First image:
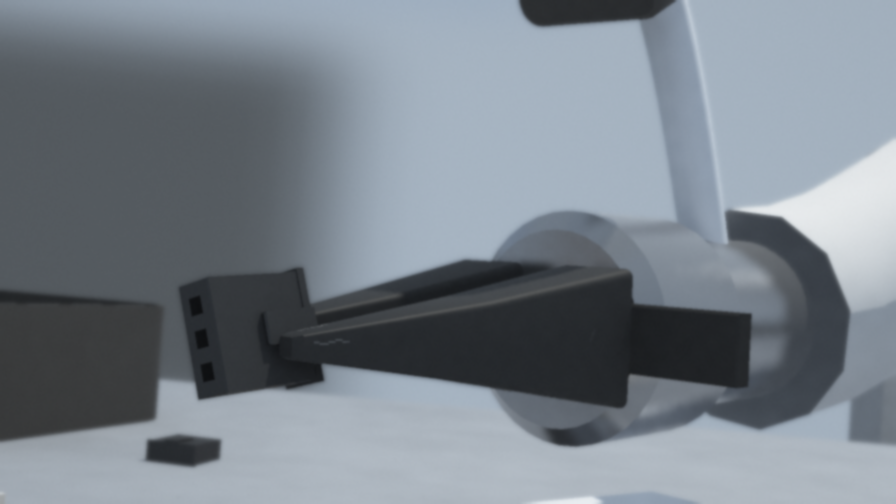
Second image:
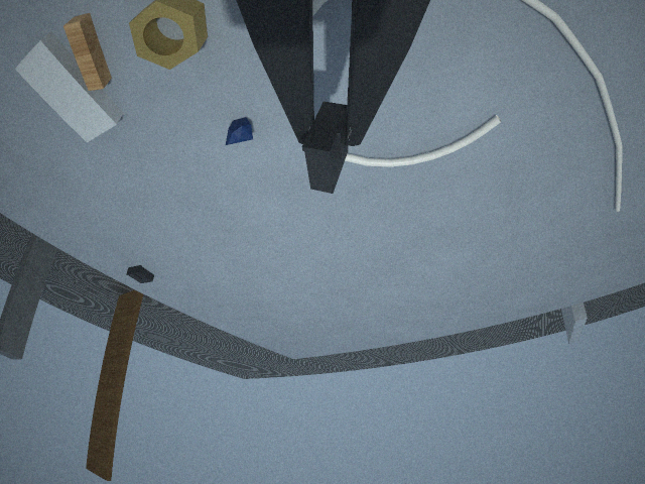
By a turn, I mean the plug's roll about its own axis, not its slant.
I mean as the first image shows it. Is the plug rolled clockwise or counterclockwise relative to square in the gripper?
counterclockwise
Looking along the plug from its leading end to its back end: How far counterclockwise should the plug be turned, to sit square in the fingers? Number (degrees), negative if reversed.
-16
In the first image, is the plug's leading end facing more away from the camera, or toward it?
toward
